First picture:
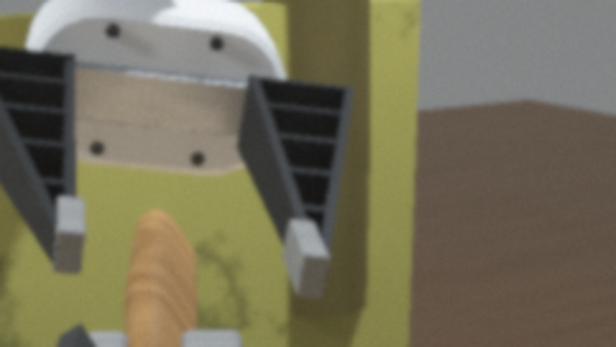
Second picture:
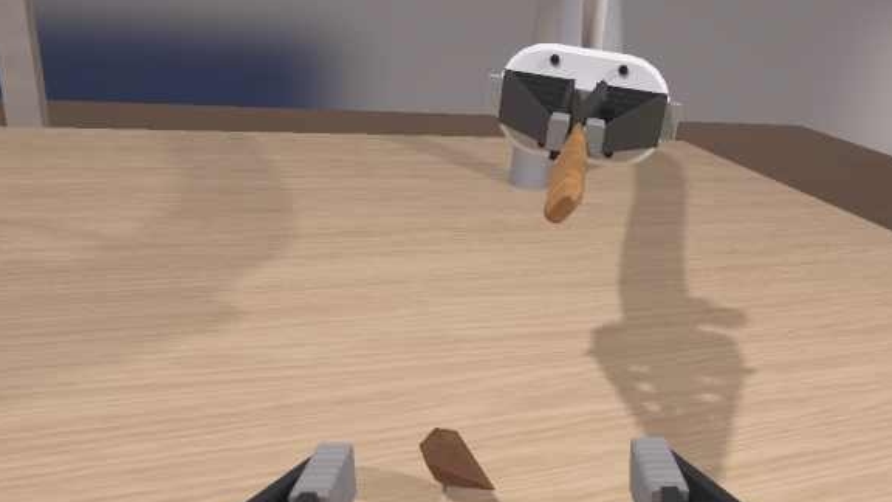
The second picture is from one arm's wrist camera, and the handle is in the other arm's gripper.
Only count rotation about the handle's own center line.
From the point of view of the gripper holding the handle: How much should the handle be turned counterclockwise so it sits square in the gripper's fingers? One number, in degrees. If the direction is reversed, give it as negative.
-31.8
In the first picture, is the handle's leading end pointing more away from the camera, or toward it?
away
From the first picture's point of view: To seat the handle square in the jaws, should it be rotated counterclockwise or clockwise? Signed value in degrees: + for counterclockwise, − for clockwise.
-31.8
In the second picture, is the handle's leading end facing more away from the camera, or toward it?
toward
